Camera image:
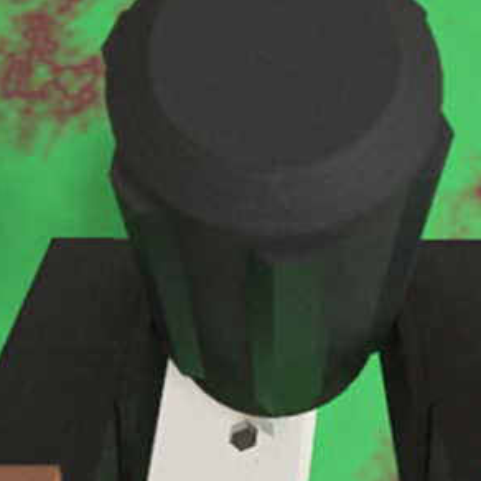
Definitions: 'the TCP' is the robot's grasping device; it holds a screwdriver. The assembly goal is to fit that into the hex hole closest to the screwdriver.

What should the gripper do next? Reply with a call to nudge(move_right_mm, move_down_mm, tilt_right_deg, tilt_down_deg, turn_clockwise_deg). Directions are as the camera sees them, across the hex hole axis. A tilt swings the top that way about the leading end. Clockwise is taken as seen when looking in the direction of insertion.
nudge(-4.4, 1.2, -1, -1, 8)
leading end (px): (273, 422)
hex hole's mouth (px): (243, 435)
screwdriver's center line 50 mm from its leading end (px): (273, 319)
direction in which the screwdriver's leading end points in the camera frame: [0.00, 0.49, 0.87]
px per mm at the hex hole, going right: 7.0
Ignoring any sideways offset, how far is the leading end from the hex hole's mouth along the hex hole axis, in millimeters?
Hard to tell from nearly end-on: probably 0 to 17 mm. A look from the side would settle it.
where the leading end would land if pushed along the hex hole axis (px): (273, 426)
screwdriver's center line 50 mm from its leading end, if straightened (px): (266, 312)
